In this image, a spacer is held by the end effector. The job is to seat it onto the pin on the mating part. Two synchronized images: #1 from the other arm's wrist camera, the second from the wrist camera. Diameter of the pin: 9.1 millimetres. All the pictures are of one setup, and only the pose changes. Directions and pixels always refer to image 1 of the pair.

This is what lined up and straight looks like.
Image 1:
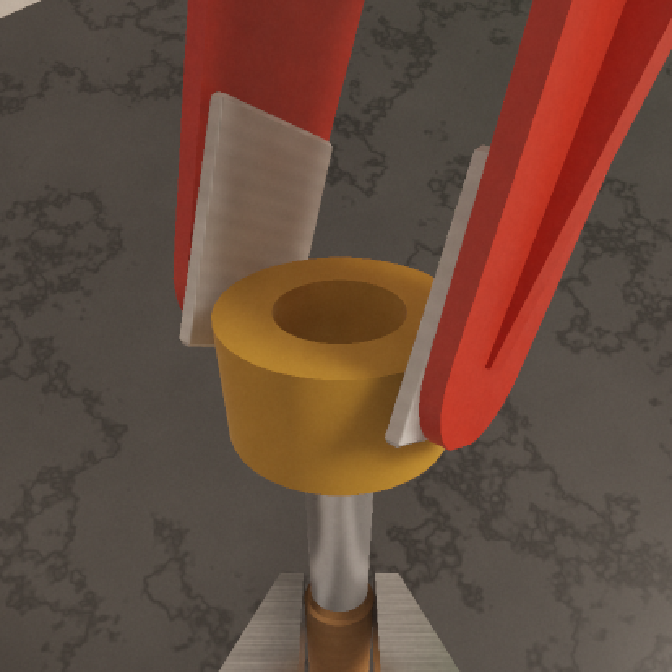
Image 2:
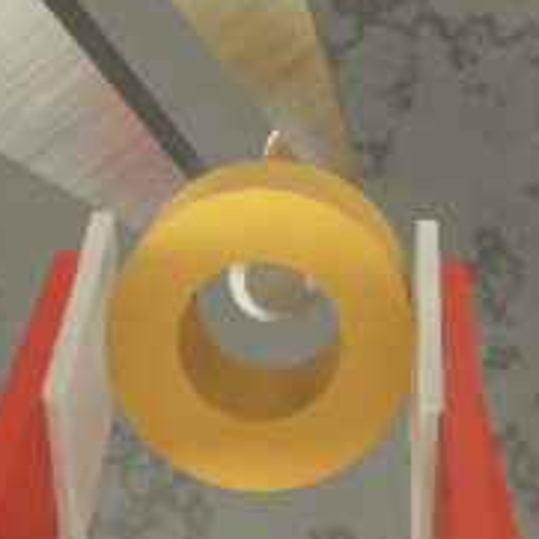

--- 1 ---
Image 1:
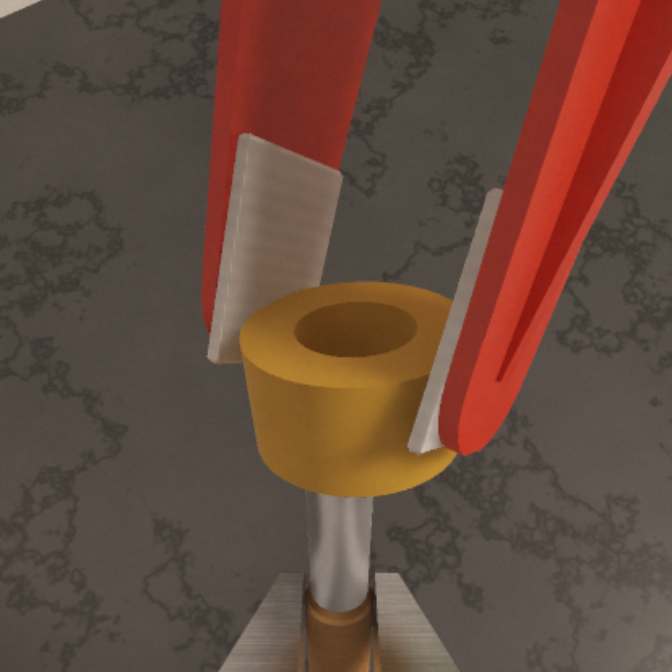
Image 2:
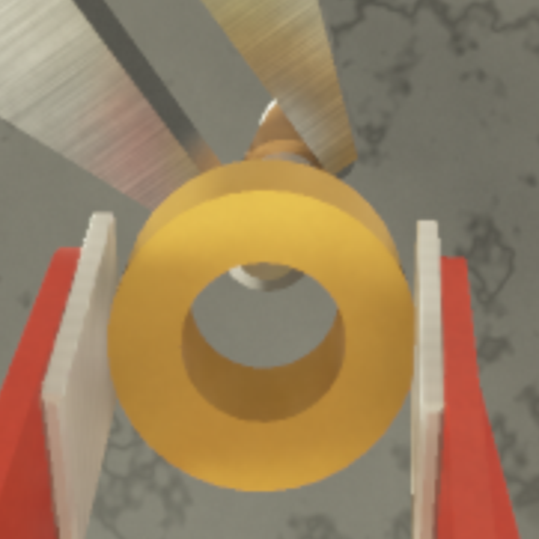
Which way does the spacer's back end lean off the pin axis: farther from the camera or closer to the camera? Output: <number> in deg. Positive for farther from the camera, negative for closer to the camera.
3
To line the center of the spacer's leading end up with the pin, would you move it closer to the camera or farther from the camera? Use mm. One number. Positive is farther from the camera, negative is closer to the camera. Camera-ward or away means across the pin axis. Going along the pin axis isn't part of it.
-3.4
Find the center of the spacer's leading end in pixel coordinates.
(358, 433)
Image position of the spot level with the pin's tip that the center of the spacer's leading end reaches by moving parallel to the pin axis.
(358, 442)

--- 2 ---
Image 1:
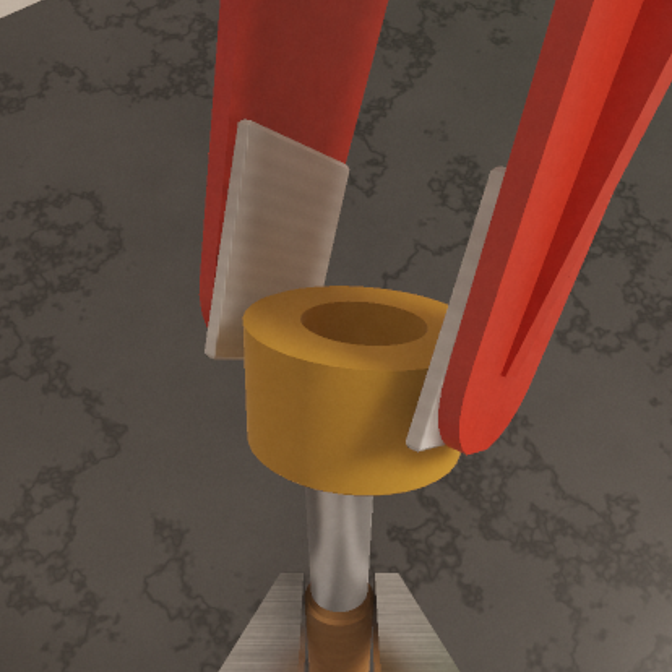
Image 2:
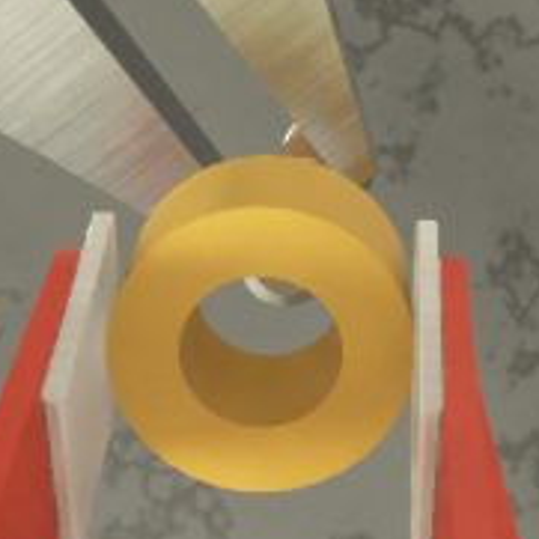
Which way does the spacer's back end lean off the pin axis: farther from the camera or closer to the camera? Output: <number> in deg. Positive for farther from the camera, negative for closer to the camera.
9
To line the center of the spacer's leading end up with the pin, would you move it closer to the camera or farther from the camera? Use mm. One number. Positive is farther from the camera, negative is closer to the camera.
-0.5
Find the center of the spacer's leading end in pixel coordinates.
(354, 437)
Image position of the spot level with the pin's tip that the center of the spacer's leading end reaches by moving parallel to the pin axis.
(353, 456)
